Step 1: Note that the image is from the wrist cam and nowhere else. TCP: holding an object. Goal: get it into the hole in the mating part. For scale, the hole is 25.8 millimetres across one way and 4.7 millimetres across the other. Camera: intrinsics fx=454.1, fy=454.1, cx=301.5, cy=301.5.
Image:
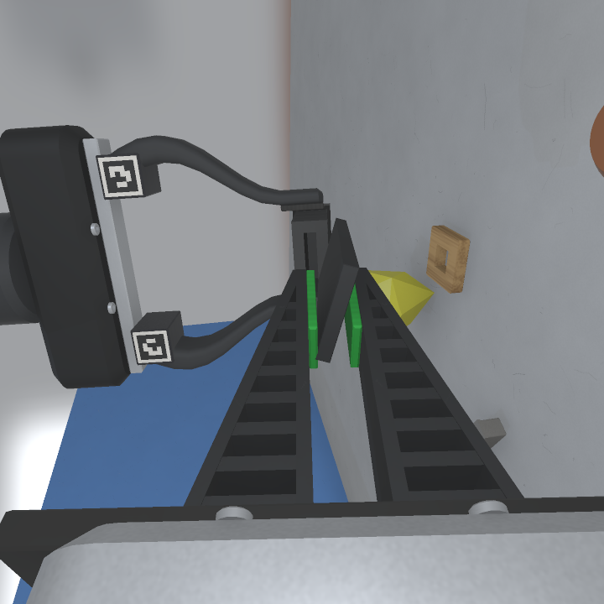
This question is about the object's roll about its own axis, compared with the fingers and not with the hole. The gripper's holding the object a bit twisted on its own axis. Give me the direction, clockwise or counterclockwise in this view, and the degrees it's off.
Clockwise, 16.2°
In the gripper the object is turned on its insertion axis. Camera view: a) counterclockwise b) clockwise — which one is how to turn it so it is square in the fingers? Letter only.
a
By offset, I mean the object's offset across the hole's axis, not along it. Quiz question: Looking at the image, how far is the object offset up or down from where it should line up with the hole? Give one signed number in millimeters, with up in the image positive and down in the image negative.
+6.0 mm
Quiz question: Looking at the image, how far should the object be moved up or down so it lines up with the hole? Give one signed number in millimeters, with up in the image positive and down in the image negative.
-6.0 mm
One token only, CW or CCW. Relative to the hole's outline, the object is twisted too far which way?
CW
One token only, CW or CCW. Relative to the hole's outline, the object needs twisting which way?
CCW
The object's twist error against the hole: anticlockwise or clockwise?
The twist error is clockwise.
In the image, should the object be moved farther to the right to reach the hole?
No
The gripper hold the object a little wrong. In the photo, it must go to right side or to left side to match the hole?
Left side
